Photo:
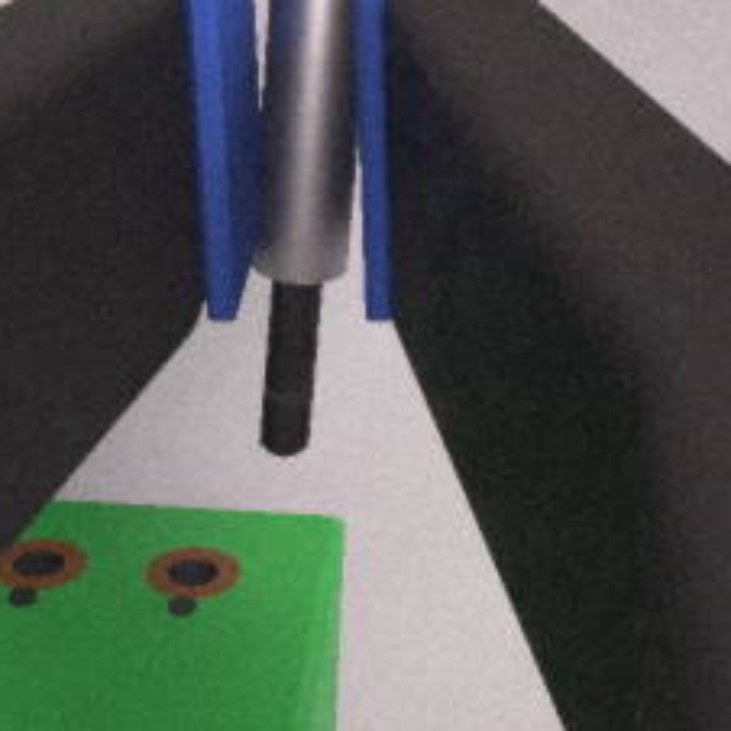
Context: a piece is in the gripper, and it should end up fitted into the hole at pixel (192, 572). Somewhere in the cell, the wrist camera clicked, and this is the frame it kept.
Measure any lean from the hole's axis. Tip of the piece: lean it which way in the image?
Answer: Right
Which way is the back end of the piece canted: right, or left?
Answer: It's canted right.
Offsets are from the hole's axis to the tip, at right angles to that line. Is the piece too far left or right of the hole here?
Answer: right
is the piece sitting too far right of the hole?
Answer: yes
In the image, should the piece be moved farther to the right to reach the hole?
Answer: No
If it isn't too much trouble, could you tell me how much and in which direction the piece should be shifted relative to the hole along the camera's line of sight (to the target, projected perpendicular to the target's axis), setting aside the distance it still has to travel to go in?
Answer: 3.1 mm away from the camera
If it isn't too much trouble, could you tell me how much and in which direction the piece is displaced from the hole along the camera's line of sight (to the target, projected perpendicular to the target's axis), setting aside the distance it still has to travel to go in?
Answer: 3.1 mm toward the camera
